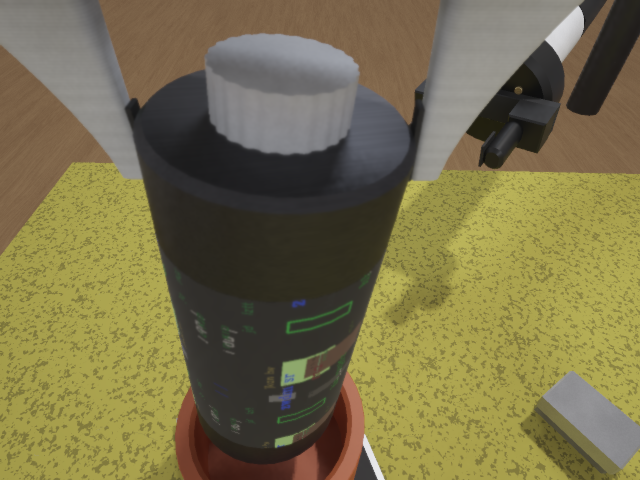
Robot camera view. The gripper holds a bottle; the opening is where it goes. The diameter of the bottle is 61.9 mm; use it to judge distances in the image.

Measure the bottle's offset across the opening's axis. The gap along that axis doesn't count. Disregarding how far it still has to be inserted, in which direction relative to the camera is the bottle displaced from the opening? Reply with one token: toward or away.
away

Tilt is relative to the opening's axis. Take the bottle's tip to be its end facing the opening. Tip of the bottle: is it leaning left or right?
Left.

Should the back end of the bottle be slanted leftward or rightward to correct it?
It should be slanted leftward.

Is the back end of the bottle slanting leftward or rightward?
It slants rightward.
